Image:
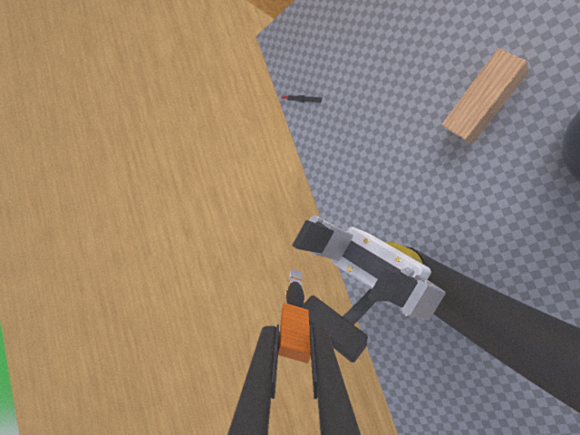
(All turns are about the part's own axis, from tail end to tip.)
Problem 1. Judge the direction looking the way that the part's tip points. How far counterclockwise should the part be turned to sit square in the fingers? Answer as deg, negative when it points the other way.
17.5
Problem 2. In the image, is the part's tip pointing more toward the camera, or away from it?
Away
